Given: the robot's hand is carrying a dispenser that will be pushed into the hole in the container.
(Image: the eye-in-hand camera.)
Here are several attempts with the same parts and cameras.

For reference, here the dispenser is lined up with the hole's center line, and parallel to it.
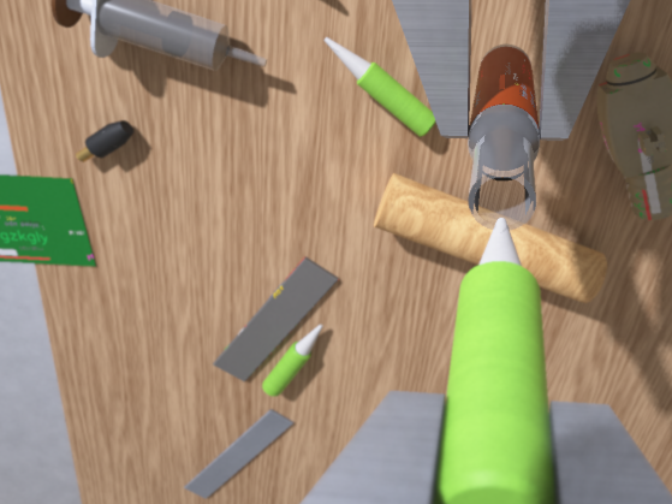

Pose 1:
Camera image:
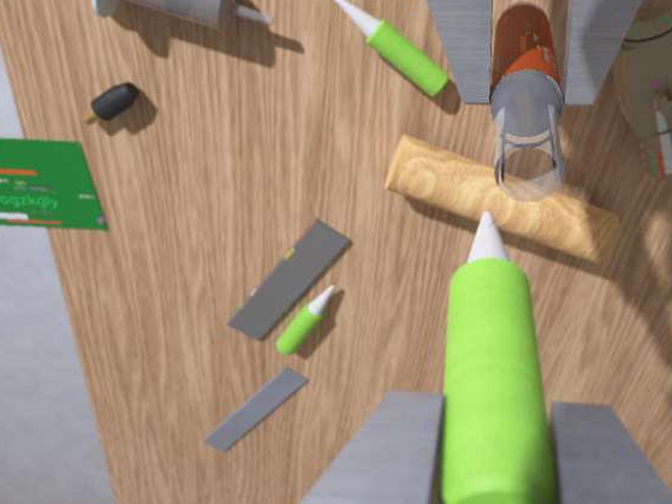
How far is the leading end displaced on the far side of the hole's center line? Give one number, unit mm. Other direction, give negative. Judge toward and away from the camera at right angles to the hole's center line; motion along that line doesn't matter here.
+4
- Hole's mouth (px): (529, 173)
